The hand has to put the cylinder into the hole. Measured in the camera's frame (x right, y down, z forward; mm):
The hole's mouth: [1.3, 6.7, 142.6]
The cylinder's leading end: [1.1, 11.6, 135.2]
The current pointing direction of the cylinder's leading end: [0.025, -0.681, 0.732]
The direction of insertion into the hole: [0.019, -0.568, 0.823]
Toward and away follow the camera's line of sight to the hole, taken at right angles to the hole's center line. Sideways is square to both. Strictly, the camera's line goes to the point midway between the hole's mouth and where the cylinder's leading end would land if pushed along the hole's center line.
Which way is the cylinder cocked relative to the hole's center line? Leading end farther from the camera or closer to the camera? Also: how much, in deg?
8° closer

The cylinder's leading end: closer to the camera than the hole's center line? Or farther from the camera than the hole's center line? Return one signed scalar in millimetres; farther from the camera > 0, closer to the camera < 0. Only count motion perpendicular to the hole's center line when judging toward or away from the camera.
0

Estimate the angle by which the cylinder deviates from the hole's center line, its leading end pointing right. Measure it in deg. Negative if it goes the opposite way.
0
